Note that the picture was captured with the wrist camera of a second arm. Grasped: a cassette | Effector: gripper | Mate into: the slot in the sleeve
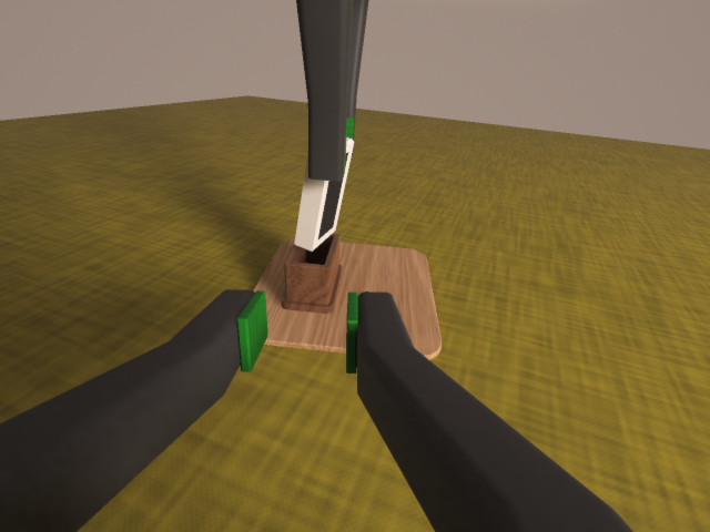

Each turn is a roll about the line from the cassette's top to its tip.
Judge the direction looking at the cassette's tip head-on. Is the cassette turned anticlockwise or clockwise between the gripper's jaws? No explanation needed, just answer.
Anticlockwise
